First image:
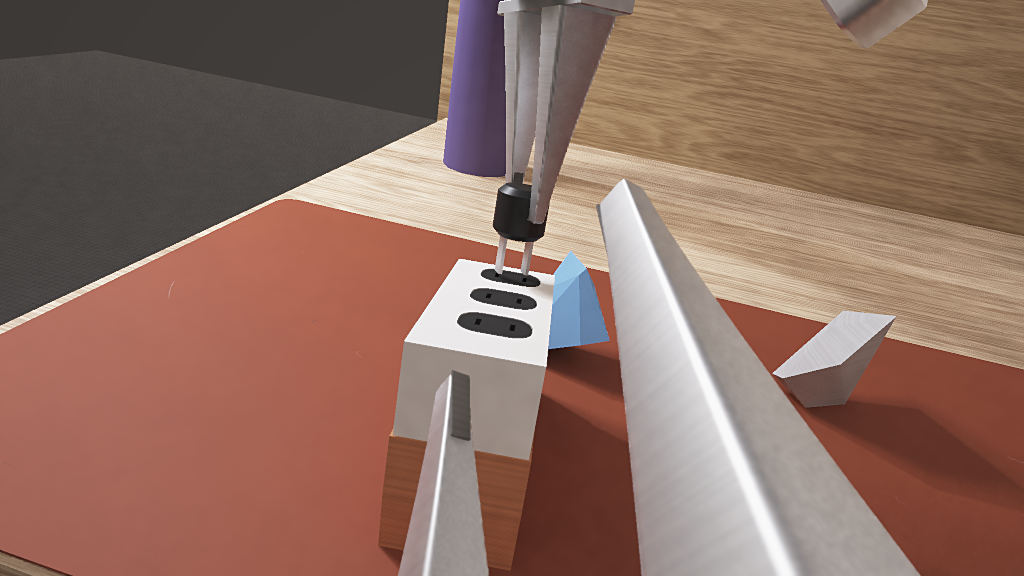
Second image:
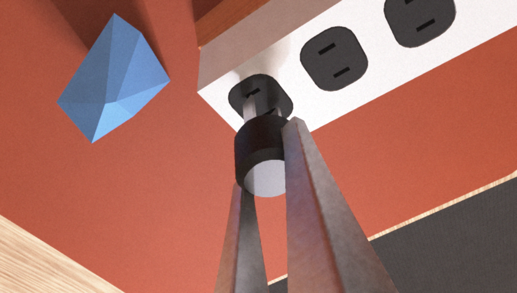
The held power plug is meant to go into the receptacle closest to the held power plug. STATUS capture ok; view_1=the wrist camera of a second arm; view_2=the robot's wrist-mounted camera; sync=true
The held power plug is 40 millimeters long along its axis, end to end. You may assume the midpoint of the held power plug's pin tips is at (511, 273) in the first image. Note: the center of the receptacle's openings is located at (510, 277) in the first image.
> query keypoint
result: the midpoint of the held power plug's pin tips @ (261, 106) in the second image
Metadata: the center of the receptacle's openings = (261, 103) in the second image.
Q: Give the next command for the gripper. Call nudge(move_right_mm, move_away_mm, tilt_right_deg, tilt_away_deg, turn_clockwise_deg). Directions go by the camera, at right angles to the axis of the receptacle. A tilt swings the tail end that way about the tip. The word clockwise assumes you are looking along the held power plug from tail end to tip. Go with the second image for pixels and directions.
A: nudge(0.1, -0.2, -1, 0, 24)
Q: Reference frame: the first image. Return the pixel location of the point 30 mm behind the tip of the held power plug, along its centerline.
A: (521, 209)
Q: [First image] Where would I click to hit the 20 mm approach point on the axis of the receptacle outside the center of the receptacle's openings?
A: (517, 235)
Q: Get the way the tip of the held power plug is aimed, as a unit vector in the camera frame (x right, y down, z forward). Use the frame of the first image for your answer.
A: [-0.16, 0.94, 0.29]
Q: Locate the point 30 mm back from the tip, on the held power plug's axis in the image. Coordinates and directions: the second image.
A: (268, 158)
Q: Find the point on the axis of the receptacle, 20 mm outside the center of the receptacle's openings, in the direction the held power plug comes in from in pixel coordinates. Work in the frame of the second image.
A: (265, 135)
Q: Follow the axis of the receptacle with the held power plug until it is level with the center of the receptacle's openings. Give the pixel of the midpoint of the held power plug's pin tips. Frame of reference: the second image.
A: (261, 103)
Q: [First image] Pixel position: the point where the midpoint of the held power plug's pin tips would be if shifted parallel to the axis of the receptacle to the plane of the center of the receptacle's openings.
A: (510, 277)
